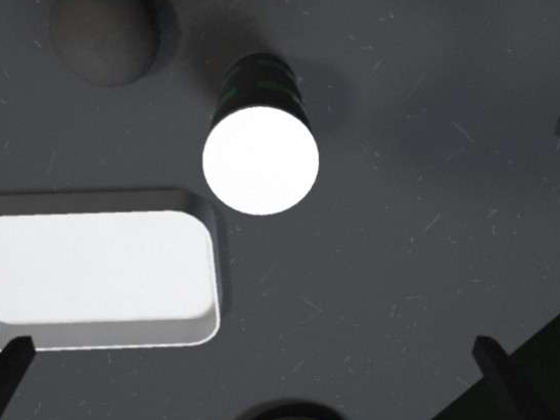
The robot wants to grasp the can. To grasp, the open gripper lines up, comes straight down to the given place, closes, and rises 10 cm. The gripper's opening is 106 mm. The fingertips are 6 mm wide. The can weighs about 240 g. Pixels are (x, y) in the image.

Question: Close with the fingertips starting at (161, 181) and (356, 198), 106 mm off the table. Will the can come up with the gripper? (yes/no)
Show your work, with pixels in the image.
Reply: Way in: clear.
The fingers overlap it by 28 mm from their tips.
They only catch its edge, so the first finger pushes it aside.
Answer: no
